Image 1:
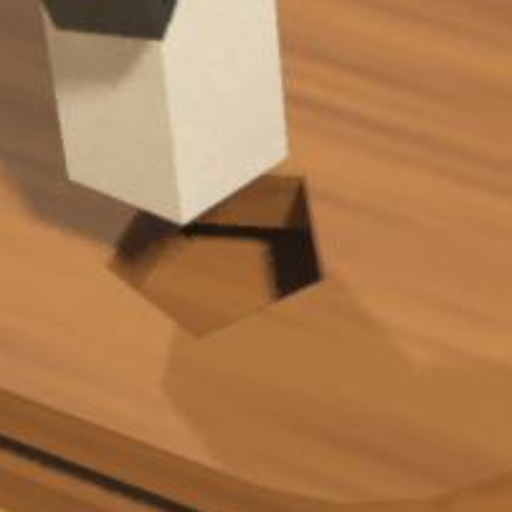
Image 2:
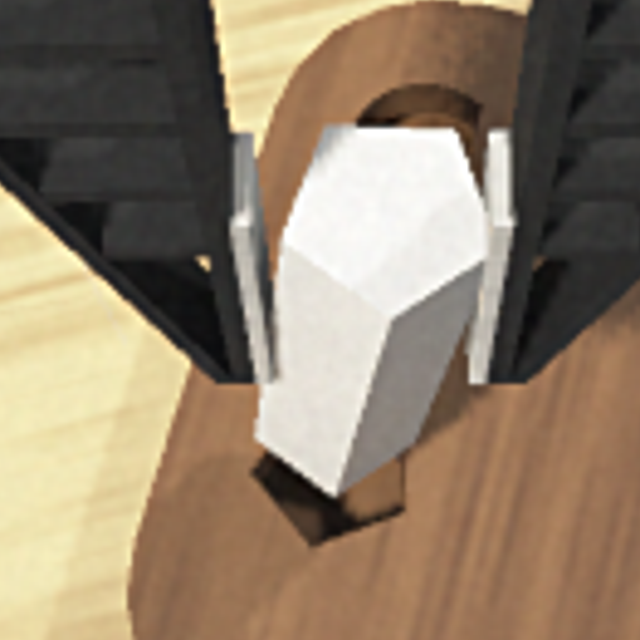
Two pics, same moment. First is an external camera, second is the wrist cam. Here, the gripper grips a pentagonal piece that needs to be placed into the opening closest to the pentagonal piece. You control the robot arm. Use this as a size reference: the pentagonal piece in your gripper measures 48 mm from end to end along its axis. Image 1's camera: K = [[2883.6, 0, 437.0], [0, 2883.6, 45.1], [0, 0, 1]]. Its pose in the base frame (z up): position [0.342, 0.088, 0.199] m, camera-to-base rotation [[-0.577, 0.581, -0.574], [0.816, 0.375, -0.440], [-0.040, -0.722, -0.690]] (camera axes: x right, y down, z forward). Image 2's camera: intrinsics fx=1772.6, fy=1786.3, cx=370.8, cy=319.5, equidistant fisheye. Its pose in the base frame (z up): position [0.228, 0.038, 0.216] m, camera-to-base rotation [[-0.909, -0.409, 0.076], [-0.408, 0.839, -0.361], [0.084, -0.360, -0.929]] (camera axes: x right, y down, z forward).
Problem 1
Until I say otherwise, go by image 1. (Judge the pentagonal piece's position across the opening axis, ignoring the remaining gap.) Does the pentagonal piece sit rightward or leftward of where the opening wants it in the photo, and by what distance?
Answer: Leftward, 1.5 mm

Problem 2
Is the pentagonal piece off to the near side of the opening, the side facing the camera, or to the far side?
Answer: far

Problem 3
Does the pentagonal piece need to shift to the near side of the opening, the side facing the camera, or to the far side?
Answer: near

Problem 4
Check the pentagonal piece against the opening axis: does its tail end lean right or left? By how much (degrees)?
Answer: right, 4°

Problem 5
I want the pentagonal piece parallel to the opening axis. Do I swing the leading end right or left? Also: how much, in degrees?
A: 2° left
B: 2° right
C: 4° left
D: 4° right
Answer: D

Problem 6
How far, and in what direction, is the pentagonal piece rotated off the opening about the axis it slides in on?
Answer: 15 degrees counterclockwise

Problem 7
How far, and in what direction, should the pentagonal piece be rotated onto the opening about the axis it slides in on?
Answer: 15 degrees clockwise

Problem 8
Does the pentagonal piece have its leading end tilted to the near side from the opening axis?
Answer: yes

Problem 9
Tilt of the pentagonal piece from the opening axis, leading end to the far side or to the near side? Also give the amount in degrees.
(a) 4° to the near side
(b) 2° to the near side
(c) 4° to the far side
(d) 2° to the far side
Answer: a

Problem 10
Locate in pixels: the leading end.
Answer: x=176, y=142

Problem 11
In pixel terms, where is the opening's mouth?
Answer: x=219, y=242

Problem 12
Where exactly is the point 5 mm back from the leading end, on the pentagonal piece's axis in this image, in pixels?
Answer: x=170, y=91

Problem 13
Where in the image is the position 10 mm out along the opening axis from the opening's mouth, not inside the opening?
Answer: x=200, y=155

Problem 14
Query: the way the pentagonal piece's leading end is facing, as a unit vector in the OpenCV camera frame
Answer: [0.02, 0.73, 0.68]

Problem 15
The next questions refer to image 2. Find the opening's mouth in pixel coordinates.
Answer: x=334, y=467

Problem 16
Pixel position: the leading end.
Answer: x=335, y=415

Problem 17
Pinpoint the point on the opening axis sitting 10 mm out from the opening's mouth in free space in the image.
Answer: x=333, y=435

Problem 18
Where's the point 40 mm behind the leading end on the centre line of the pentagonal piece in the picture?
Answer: x=378, y=257

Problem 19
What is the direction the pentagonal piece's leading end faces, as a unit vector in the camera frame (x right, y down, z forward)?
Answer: [-0.10, 0.35, 0.93]

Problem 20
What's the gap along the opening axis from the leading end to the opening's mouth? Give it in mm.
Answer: 10.9 mm

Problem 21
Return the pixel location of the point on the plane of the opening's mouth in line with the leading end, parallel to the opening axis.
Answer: x=336, y=451

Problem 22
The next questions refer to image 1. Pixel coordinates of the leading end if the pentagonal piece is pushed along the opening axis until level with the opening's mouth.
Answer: x=197, y=238

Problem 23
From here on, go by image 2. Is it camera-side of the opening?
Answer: No.

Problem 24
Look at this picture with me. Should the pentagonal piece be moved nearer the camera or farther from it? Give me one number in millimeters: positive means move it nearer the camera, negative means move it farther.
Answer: +1.7 mm
